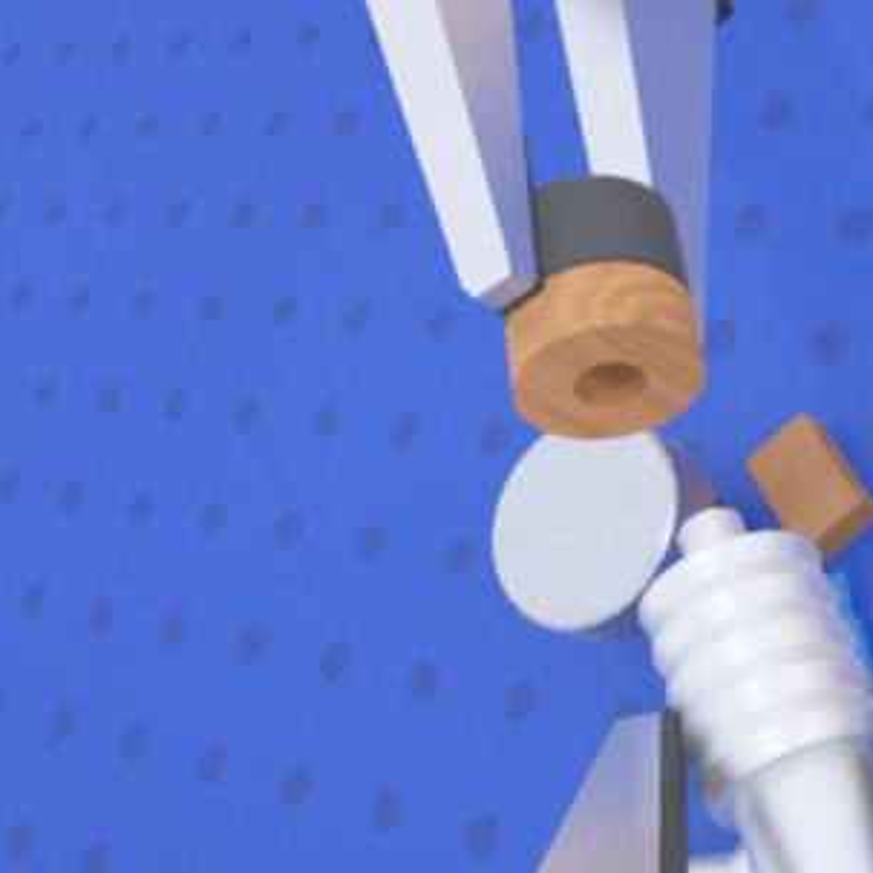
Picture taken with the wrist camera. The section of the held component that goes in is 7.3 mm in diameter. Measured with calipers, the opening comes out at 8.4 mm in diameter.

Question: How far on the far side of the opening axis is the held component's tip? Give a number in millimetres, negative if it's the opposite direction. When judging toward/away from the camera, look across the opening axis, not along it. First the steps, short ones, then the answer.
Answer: Leading end at [708, 526], opening at [610, 384]
Gap along the axis ≈ 18.2 mm
Pushed straight in, it lands at [683, 394]
Its miss has a component of 22.9 px away from the camera
Scale that way ≈ 5.05 px/mm
Offset = 22.9 / 5.05 = 4.5 mm
Answer: 4.5

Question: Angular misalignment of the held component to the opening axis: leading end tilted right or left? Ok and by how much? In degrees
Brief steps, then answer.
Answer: Leading end at [708, 526]
30 mm back along its center line: [800, 775]
If it were straight, that would be at [758, 786]
The difference has a component of 43.0 px right
At about 10.18 px/mm, that's 43.0 / 10.18 = 4.2 mm
Its tail end leans asin(4.2 / 30) = 8° that way, so its leading end points left
Answer: 8° left

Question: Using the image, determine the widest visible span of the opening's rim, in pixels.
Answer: 74

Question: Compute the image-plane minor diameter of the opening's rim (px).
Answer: 43

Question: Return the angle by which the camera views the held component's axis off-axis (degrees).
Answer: 60

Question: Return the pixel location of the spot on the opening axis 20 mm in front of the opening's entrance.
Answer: [634, 534]

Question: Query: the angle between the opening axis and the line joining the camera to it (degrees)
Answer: 54

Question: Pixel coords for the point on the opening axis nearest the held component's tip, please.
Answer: [632, 519]

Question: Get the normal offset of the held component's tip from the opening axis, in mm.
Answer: 9.2
